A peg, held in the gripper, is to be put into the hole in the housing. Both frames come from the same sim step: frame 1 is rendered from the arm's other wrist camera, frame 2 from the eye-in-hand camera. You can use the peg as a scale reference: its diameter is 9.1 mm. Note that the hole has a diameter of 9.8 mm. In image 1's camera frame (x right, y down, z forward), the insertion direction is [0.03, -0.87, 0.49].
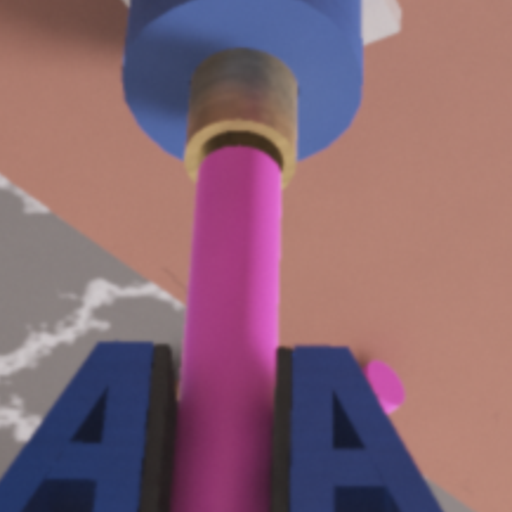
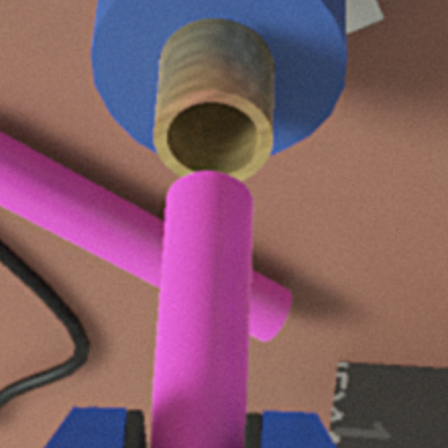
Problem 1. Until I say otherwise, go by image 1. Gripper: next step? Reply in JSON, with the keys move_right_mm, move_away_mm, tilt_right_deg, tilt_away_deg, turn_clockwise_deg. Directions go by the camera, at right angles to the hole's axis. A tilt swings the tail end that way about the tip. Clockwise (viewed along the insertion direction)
{"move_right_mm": 0.0, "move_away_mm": 3.3, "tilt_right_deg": 0, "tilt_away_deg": 4, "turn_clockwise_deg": 0}
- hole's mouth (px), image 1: (240, 162)
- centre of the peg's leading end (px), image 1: (238, 179)
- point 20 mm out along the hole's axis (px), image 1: (232, 305)
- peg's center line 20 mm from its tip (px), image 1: (231, 321)
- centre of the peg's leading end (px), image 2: (210, 202)
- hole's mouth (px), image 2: (213, 139)
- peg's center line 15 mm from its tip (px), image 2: (204, 319)
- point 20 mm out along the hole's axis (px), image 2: (205, 284)
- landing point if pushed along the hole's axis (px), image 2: (212, 164)
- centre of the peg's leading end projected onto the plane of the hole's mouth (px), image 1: (241, 140)
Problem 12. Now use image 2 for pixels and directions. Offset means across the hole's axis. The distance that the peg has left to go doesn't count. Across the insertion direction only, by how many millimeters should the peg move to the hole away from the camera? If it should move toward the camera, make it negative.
-3 mm
